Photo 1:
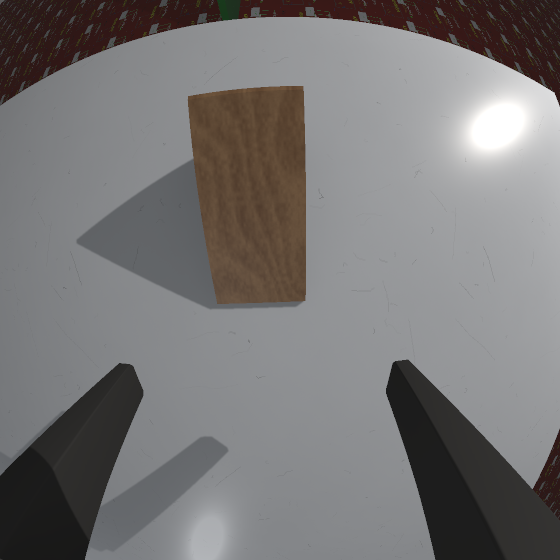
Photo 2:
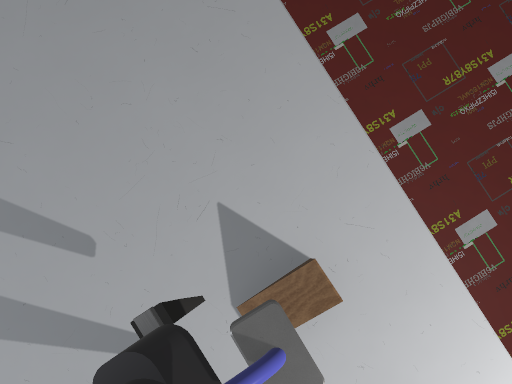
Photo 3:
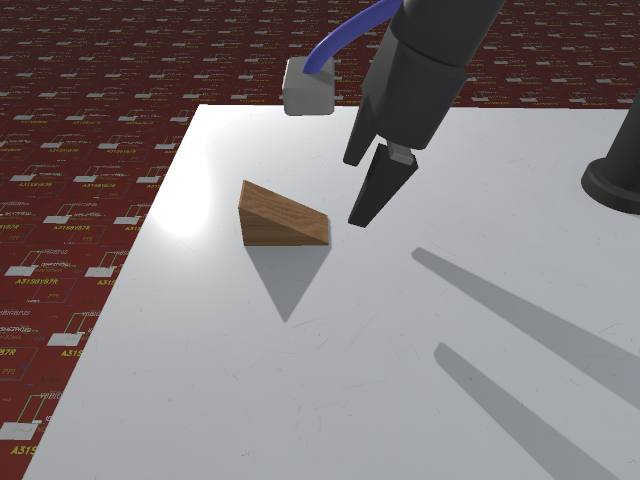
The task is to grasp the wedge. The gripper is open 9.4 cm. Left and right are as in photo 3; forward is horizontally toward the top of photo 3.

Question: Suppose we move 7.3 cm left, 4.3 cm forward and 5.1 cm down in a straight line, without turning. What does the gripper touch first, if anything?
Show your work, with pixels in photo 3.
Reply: Path of the gripper's tip: [352, 191] to [283, 205]
Height above the table: 5.0 cm to -0.2 cm
After 6.4 cm, a finger hits the wedge at [298, 230].
Answer: The wedge
